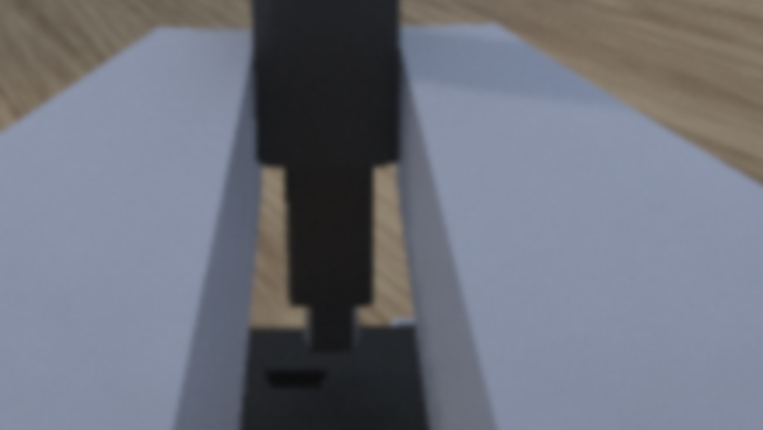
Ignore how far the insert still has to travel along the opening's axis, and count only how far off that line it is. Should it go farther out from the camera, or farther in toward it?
Farther in toward the camera, 1.1 mm.
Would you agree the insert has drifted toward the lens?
No
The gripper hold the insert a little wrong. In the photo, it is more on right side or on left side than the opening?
Right side
